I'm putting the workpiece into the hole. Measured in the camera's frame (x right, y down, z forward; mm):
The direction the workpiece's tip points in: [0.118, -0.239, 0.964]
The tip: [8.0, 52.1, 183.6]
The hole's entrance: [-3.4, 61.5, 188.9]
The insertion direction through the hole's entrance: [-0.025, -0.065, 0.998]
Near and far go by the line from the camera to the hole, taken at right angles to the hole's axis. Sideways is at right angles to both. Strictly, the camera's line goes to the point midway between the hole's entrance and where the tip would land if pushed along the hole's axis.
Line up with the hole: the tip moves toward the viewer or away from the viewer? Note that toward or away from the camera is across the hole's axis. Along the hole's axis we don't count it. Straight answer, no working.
Away
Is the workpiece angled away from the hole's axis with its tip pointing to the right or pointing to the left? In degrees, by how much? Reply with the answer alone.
9° right
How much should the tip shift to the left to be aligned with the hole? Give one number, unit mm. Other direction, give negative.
12.3
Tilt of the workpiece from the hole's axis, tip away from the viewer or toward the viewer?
Toward
